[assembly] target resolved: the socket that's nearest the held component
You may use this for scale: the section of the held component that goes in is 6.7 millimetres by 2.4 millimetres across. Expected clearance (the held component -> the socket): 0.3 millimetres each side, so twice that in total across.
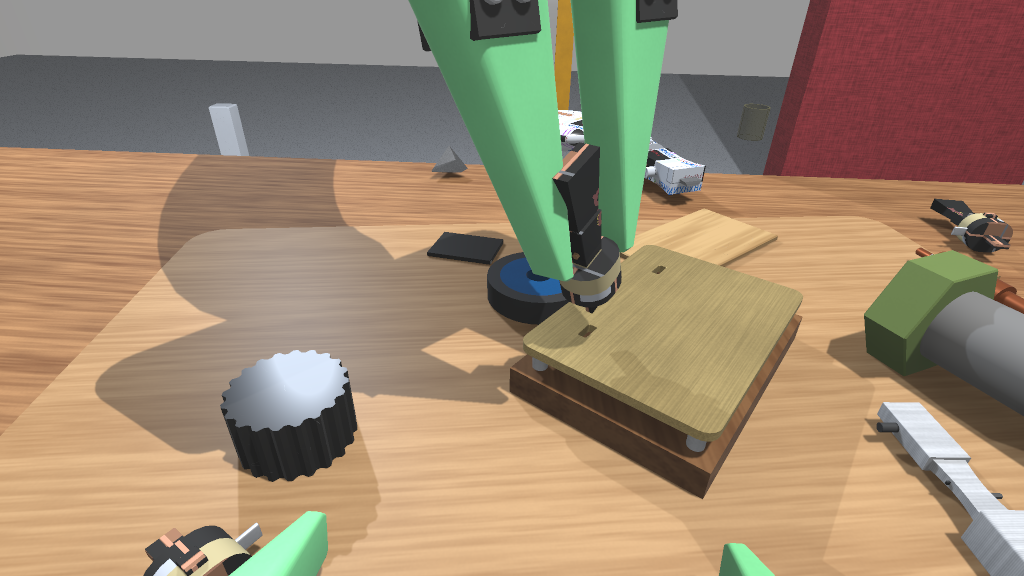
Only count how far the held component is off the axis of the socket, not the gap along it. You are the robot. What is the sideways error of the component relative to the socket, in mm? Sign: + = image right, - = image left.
+1.2 mm
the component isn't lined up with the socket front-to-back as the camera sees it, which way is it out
back, away from the camera
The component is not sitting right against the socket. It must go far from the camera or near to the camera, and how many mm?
Near to the camera, by 0.9 mm.
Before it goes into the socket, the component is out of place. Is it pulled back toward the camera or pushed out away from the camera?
Pushed out
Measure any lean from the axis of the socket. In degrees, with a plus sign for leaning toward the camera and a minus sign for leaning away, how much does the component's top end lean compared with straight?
+19°
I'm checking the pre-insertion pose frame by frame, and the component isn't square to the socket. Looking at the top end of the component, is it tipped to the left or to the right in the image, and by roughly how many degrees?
To the left, about 9°
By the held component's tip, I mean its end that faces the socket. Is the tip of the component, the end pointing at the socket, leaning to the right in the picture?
Yes
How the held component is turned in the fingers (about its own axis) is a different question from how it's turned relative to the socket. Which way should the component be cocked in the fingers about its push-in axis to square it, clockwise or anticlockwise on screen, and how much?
clockwise, 9°
